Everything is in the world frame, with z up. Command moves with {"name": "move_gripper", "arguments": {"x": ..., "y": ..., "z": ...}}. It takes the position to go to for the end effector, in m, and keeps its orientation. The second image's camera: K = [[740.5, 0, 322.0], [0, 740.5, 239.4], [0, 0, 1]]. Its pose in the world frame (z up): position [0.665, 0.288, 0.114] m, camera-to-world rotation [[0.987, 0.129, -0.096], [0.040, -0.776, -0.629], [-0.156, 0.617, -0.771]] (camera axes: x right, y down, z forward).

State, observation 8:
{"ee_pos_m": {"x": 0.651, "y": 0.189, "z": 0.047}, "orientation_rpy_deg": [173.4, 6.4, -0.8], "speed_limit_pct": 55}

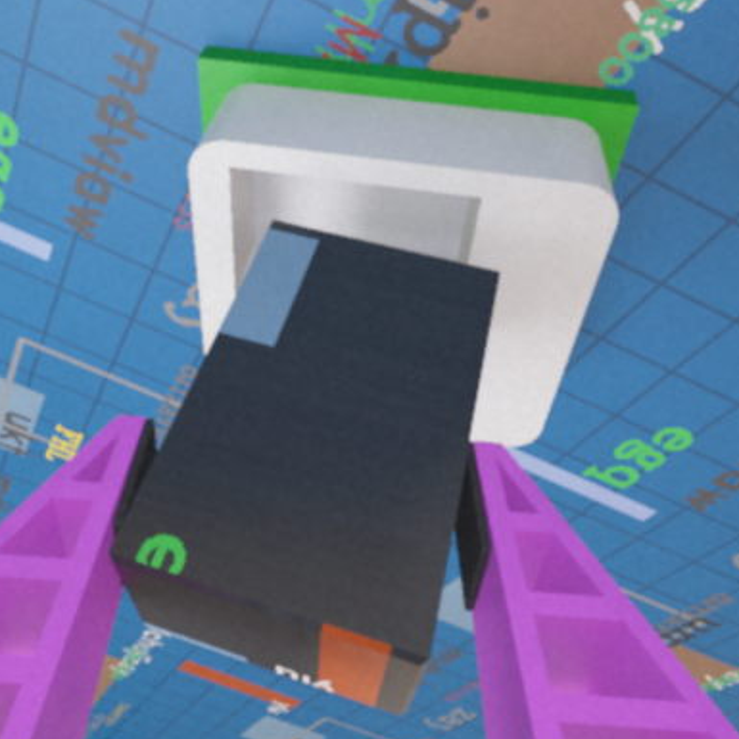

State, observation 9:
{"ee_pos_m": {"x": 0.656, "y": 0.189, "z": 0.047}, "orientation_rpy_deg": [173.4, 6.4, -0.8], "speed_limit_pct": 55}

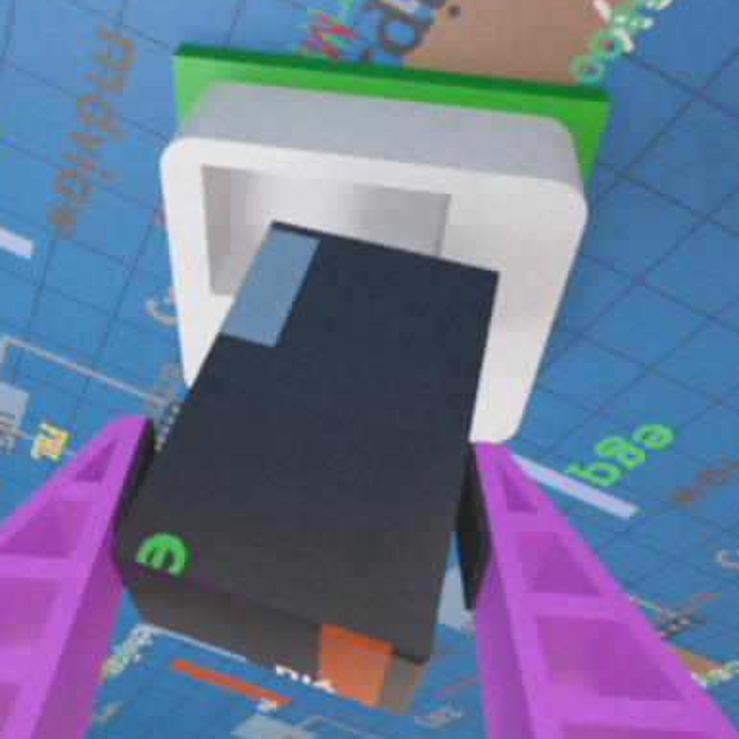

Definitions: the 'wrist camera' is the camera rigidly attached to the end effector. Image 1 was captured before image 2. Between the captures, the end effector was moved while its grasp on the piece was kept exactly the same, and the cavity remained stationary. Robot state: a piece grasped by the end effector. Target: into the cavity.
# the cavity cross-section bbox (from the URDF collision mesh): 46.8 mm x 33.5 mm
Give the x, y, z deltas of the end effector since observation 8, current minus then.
{"x": 0.005, "y": 0.000, "z": 0.000}
